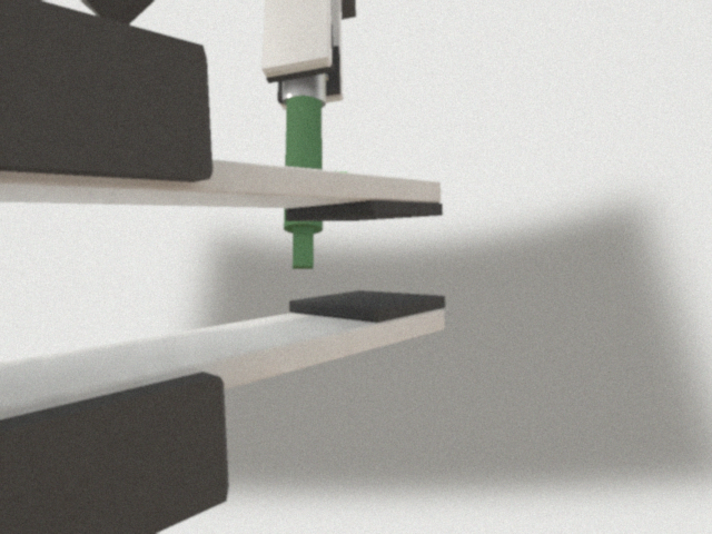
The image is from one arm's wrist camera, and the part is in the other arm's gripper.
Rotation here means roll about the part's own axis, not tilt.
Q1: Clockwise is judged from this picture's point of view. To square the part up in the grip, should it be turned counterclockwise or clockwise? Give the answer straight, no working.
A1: Counterclockwise
